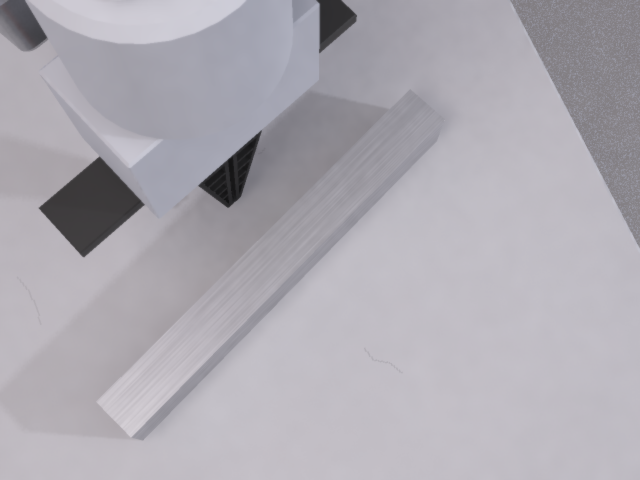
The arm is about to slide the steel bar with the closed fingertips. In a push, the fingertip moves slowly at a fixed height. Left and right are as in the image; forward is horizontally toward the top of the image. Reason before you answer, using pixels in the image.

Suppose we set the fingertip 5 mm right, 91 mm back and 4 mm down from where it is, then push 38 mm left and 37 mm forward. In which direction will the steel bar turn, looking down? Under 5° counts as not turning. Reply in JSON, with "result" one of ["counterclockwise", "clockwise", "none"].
Center of mass: (278, 262)
Path: (235, 397) to (151, 314)
Looking along the push, its line passes 56 mm left of the center of mass.
Pushing on the left turns it clockwise.
Answer: {"result": "clockwise"}
